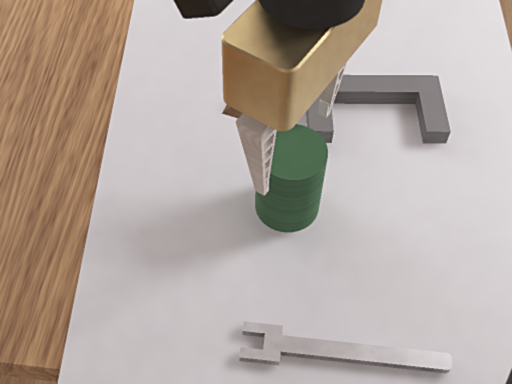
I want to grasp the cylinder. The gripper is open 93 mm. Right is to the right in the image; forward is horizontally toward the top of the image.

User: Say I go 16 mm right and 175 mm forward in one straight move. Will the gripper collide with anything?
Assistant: No
